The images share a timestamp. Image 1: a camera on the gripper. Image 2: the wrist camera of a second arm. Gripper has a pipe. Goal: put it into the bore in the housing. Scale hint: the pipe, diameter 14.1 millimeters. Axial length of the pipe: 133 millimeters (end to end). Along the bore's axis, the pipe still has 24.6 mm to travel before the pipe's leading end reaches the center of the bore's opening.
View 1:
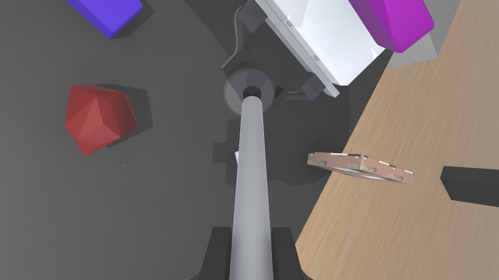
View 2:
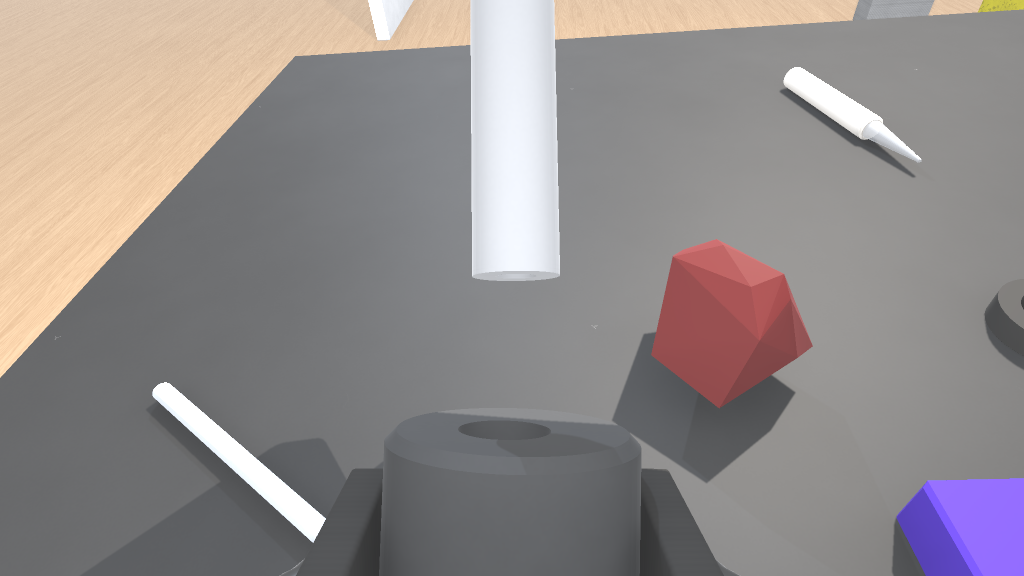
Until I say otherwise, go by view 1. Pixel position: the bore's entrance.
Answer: (252, 94)
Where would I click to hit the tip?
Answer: (252, 105)
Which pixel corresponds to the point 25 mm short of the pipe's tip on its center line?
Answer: (252, 123)
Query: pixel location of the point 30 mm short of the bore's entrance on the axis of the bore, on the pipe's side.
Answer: (252, 110)
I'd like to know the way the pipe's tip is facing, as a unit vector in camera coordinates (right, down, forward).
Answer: [0.01, -0.56, 0.83]
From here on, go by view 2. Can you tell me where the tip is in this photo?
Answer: (516, 276)
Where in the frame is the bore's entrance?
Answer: (504, 429)
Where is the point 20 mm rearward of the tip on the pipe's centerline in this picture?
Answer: (514, 155)
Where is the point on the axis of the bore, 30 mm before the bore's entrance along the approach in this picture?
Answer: (509, 243)
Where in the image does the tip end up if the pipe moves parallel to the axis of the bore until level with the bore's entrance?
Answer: (511, 430)
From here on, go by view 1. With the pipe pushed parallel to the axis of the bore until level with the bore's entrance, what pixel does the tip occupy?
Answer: (252, 92)
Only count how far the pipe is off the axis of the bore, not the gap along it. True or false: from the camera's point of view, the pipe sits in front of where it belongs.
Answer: True
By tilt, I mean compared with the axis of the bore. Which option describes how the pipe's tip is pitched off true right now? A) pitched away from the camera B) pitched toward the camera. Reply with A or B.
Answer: B
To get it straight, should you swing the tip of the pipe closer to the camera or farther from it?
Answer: farther
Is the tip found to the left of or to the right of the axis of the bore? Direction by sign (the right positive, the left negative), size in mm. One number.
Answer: 0
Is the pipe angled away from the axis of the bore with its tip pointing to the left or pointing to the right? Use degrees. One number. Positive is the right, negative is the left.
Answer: 0
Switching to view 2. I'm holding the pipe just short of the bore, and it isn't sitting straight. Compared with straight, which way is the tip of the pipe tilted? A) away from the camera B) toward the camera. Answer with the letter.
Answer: B
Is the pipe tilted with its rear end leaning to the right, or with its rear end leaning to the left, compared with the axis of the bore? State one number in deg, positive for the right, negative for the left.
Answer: -2
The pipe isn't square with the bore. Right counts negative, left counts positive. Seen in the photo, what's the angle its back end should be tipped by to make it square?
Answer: -2°
